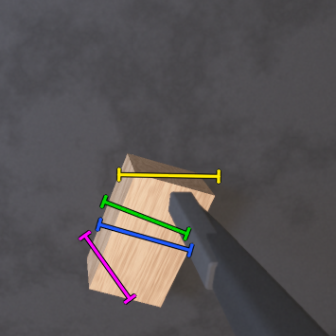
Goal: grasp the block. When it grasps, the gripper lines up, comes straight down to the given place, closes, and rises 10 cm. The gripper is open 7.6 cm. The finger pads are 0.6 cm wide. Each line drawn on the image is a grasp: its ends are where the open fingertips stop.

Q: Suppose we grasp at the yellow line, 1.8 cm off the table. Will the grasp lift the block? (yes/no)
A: no
